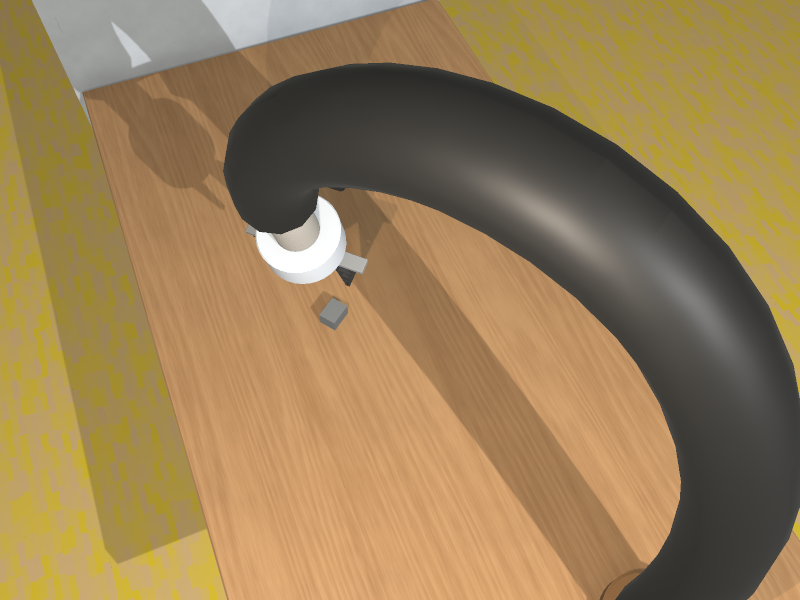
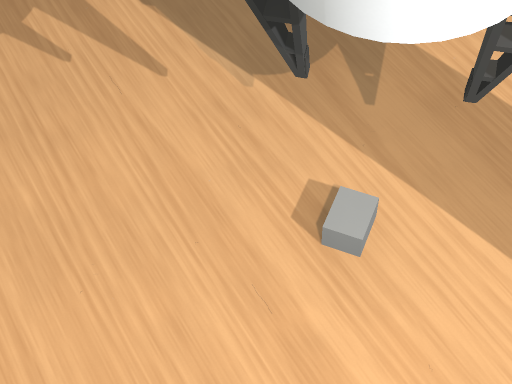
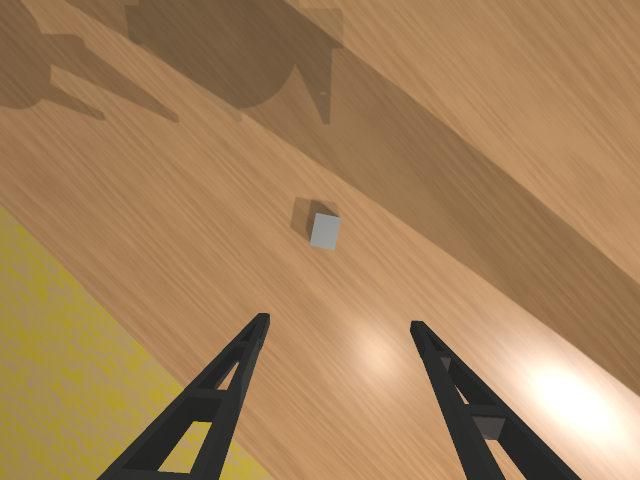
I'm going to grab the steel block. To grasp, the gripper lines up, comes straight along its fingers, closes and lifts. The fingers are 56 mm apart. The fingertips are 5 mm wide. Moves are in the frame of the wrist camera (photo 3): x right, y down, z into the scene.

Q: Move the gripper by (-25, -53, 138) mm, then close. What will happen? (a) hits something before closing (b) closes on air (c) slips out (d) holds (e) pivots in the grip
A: a

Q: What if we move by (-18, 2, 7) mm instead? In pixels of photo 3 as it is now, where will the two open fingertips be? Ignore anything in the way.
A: (230, 319) and (361, 325)

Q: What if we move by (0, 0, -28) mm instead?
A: (252, 346) and (443, 356)
